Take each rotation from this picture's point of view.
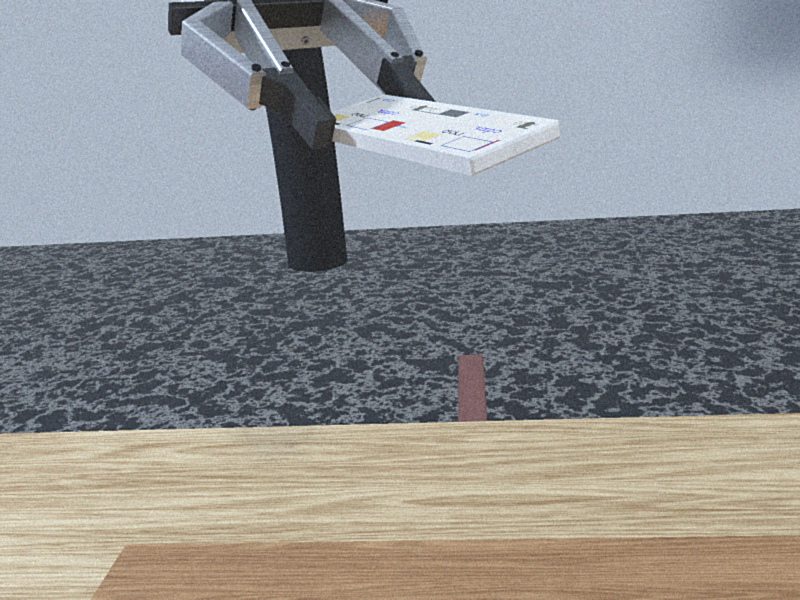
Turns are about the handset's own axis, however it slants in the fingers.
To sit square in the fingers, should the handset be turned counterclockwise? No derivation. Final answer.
no
